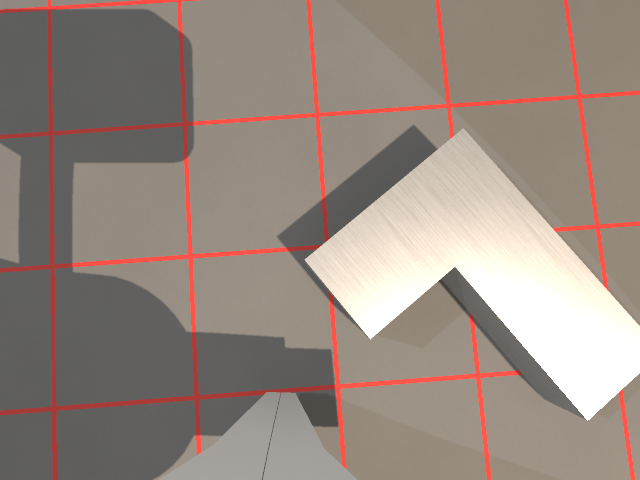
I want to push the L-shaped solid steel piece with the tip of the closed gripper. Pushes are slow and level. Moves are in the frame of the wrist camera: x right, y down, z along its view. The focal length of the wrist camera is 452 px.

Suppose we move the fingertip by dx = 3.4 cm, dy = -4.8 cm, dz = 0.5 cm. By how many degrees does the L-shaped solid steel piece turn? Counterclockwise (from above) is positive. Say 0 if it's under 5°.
-23

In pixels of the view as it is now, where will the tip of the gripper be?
(393, 243)
